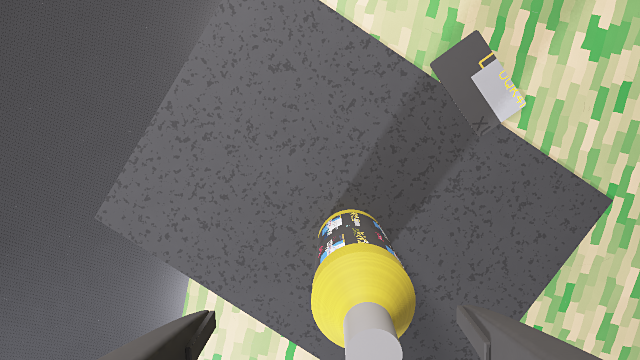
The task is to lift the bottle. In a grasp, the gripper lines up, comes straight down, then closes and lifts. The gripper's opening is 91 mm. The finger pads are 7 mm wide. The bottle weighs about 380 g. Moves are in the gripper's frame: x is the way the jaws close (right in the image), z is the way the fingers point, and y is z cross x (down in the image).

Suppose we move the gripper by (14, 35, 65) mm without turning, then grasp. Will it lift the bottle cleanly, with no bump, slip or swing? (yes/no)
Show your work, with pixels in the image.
Open fingertips: (280, 320) and (442, 317)
Their height above the table: 165 mm
Way in: clear.
The fingers overlap it by 28 mm from their tips.
Width at the pads: 27 mm
Once gripped, the pads press on it about 5° from head-on.
Weight: about 380 g
Center of mass: (356, 270), 4 mm horizontally from the middle of where it's gripped
The pads can hold that.
Answer: yes
